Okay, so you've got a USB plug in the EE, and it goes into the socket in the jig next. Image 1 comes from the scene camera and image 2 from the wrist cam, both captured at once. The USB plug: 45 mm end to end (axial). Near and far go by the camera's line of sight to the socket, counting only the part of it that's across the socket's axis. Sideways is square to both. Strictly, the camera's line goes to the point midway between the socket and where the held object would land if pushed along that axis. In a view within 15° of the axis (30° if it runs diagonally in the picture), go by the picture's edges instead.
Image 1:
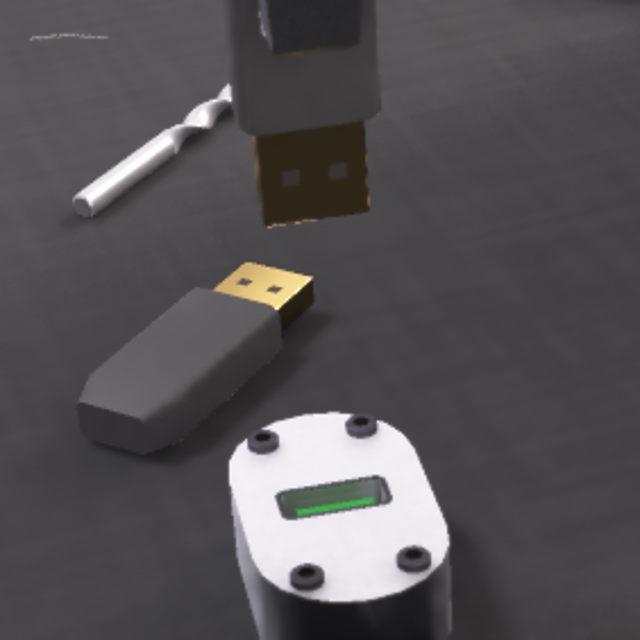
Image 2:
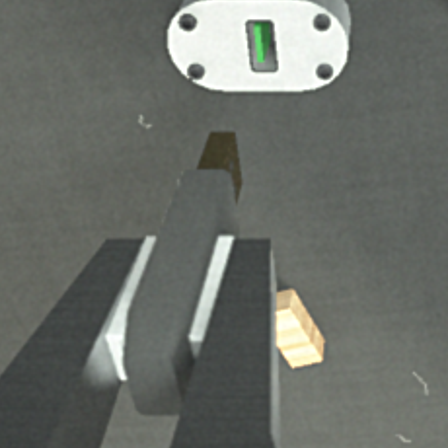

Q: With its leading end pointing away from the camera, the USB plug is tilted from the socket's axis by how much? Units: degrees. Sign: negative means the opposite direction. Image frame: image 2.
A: 0
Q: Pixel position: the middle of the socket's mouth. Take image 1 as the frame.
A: (333, 497)
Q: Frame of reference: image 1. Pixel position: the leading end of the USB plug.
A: (314, 211)
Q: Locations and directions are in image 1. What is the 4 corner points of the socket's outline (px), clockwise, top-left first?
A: (279, 494), (379, 478), (388, 500), (287, 517)
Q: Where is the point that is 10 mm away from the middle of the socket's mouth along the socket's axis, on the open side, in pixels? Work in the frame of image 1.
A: (328, 430)
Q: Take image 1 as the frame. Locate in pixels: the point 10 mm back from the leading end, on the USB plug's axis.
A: (307, 130)
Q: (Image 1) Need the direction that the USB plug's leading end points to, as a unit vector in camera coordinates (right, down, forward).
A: [0.06, 0.79, 0.62]
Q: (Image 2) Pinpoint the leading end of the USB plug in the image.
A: (226, 157)
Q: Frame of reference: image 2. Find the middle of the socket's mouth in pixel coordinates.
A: (262, 46)
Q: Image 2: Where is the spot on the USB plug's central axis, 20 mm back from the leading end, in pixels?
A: (200, 240)
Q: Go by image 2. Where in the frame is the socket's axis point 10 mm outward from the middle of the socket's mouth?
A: (254, 69)
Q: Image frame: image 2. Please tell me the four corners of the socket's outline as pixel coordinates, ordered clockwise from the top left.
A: (247, 21), (271, 21), (275, 70), (253, 70)
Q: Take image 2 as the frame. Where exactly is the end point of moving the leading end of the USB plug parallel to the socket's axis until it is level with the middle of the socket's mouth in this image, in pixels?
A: (262, 47)
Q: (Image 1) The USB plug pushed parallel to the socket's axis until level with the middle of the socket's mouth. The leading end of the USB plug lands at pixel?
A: (334, 497)
